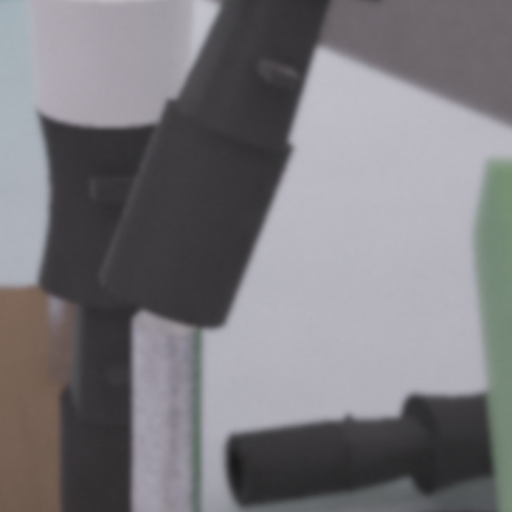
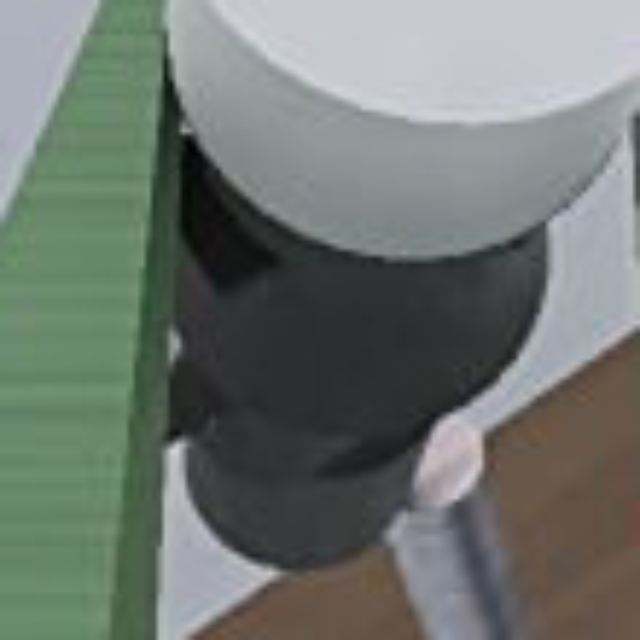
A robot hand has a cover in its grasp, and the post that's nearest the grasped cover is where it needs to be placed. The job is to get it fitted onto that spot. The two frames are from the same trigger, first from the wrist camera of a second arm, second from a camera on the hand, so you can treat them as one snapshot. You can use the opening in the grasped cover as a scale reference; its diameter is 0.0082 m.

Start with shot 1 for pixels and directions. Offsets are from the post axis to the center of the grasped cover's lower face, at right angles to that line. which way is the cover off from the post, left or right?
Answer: left
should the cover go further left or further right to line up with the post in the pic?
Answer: further right
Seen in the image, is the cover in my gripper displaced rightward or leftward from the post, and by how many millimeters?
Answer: Leftward, 1 mm
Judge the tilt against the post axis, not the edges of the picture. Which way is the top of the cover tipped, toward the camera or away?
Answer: away
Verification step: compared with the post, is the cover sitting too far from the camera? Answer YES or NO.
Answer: NO
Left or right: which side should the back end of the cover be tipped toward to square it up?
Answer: Left
